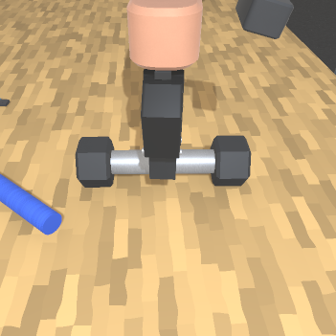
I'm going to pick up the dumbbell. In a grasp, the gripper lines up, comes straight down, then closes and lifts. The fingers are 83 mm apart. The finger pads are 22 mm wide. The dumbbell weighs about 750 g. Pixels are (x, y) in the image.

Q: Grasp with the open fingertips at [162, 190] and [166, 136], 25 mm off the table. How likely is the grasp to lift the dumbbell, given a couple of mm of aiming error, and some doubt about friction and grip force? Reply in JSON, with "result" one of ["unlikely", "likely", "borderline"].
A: {"result": "borderline"}
